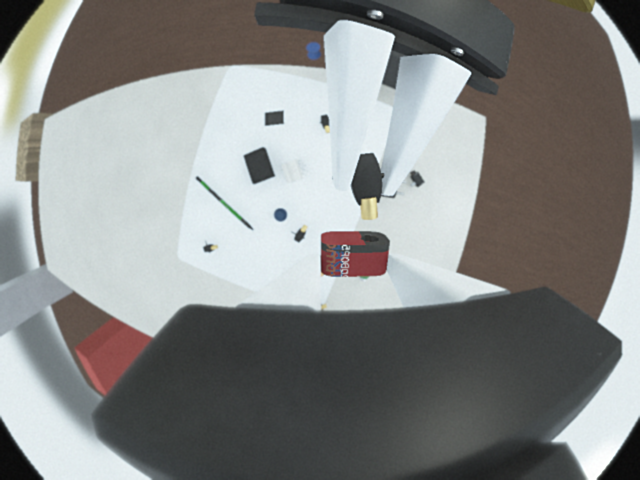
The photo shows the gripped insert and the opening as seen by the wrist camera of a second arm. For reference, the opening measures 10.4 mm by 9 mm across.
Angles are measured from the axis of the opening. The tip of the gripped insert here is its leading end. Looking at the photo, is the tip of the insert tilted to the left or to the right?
To the right.

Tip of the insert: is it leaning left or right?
Right.

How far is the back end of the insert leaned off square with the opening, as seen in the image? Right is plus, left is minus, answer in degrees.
-9°

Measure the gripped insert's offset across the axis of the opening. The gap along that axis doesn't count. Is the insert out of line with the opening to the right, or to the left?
left
